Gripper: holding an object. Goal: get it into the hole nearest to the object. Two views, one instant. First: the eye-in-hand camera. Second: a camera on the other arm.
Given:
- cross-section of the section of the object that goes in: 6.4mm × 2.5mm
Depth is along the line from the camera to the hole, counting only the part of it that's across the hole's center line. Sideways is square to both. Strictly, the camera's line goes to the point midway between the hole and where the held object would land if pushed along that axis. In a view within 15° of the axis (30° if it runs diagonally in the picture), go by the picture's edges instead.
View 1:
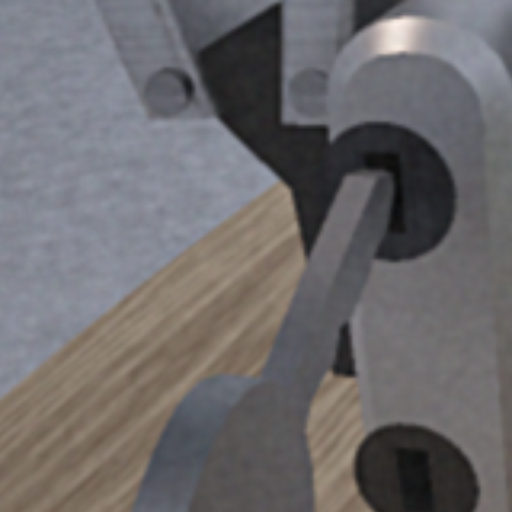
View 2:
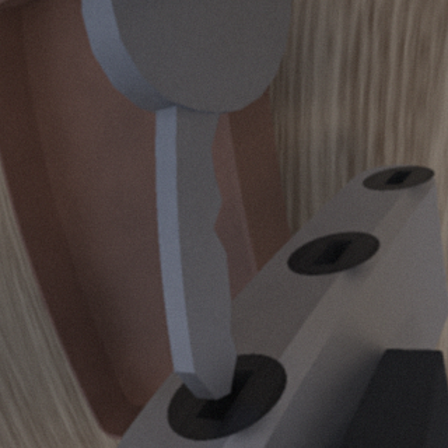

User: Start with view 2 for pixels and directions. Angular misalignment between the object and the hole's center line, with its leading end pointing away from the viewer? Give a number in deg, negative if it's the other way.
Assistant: -17
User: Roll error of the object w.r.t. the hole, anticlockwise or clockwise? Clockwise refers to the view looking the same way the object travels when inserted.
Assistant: clockwise
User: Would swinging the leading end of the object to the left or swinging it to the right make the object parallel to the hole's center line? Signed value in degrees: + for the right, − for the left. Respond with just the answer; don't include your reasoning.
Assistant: +13
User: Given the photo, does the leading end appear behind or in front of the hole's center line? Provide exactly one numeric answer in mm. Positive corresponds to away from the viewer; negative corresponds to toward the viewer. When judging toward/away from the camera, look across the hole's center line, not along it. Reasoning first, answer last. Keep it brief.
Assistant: View 2: leading end at [213, 395], hole at [225, 394]
View 1: leading end at [378, 179], hole at [385, 192]
Let g be the gap along the axis, d the offset away from view 2's camera, and s the offset to the right in view 2
s ≈ -1.1 mm
In view 2 it looks 0.4 mm out along the axis: 0.84 g + 0.54 d + 0.01 s = 0.4
In view 1 it looks -1.1 mm across the axis (right is positive): 1.0 d - 0.02 s = -1.1
Solving: g = 1.2 mm, d = -1.1 mm
Answer: -1.1
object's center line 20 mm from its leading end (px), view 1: [297, 374]
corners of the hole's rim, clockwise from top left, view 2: [229, 370], [255, 371], [222, 421], [194, 418]
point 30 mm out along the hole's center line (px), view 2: [130, 58]
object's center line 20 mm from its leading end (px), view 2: [191, 163]
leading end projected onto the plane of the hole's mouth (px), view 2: [217, 405]
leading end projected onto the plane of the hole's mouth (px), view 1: [383, 174]
